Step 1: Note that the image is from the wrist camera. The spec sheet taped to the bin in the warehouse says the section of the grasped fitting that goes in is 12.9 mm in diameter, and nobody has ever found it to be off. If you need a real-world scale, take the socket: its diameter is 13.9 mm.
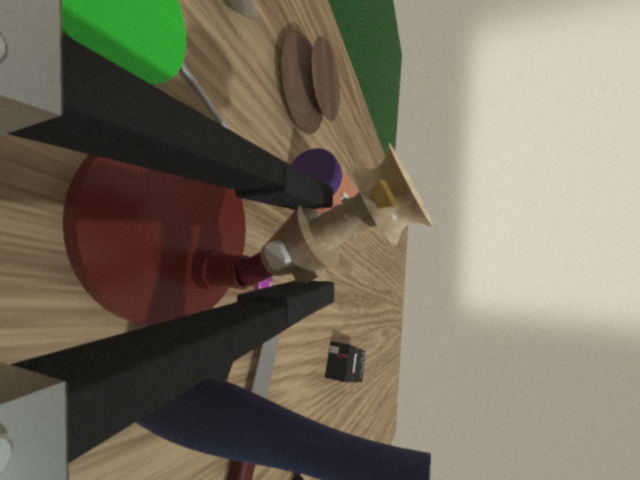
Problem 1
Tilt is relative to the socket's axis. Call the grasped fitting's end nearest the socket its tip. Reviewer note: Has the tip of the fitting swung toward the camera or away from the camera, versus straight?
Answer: The tip has swung 7° away from the camera.
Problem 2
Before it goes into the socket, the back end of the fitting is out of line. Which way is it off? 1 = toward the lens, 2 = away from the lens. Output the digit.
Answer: 1
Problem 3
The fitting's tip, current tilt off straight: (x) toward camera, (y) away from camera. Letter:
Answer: y
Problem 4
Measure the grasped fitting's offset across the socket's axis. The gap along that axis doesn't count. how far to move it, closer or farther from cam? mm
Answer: farther, 1 mm
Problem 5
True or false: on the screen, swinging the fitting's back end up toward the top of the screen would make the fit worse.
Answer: True
